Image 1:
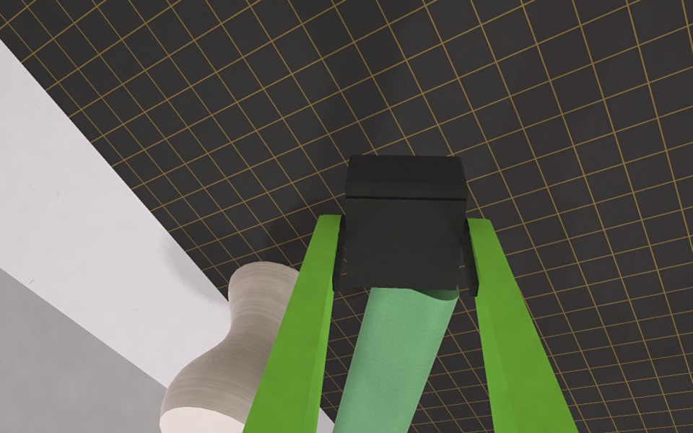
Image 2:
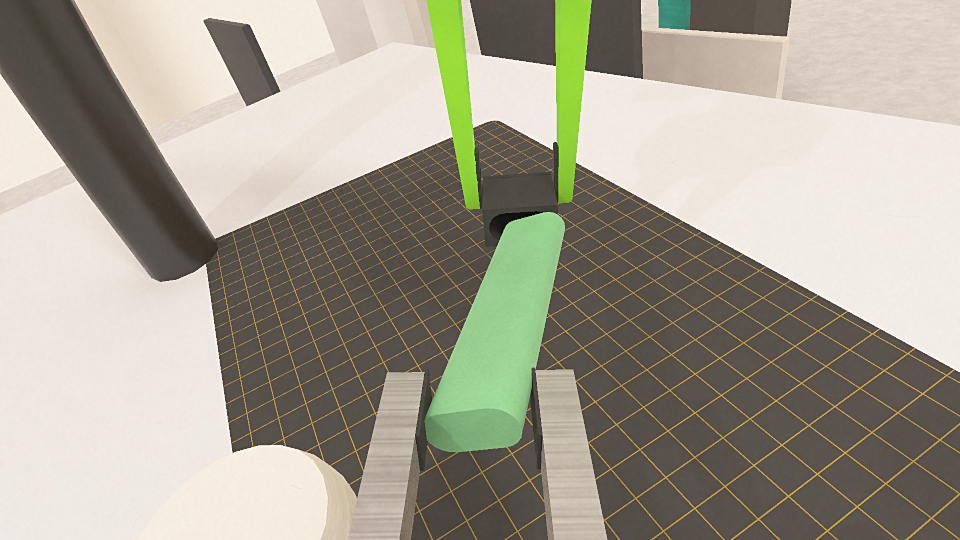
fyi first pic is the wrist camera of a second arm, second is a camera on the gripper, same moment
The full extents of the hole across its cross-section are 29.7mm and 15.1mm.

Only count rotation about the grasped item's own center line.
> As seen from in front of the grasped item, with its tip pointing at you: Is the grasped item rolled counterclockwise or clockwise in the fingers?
Clockwise

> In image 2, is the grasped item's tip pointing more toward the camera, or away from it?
Away

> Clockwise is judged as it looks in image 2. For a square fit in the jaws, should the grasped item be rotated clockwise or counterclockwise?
Clockwise
